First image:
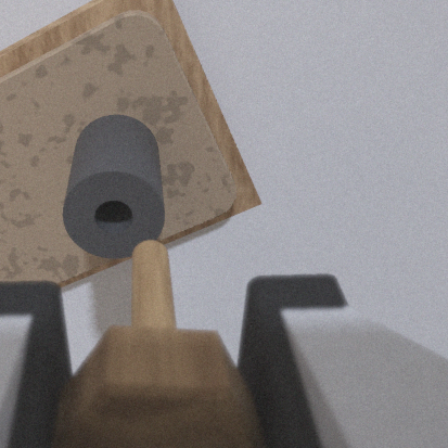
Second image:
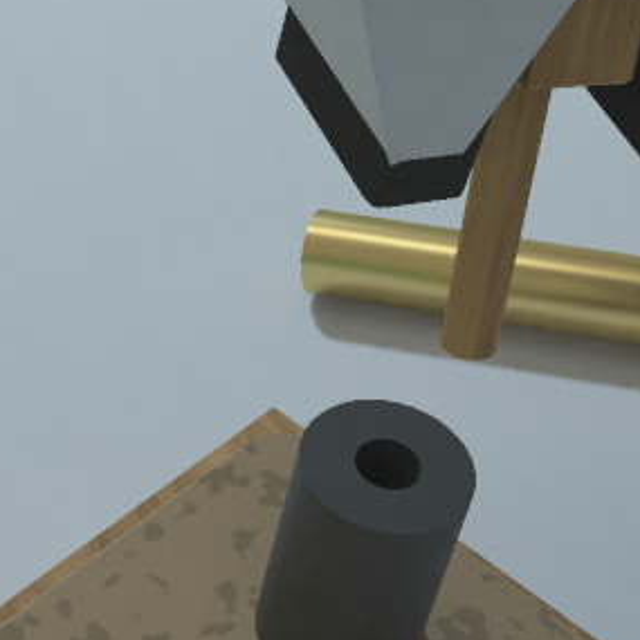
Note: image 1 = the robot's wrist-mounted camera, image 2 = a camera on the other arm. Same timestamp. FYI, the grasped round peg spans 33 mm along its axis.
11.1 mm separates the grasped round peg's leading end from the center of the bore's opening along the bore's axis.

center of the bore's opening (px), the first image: [113, 217]
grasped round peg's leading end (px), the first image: [150, 256]
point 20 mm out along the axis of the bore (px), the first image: [109, 311]
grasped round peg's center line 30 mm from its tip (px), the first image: [159, 439]
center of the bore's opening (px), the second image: [388, 464]
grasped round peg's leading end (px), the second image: [468, 343]
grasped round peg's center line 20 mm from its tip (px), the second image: [515, 112]
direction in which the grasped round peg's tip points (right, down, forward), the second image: [-0.16, 0.85, 0.50]
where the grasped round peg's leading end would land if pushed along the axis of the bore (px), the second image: [434, 443]
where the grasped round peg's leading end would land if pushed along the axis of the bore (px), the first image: [148, 210]

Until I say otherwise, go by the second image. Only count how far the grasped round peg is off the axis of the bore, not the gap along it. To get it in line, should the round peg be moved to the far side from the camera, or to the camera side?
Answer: To the camera side, 4 mm.

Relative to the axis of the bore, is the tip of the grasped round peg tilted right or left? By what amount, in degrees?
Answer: right, 5.8°

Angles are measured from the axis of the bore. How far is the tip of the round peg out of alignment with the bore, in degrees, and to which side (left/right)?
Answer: 5.8 degrees, right

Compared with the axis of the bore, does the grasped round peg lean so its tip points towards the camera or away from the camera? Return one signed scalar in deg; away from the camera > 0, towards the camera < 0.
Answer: -6.2

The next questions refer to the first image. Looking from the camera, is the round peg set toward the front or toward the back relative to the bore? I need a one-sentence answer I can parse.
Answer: It is set toward the front.

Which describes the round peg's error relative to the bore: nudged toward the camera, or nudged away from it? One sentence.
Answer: It's nudged toward the camera.
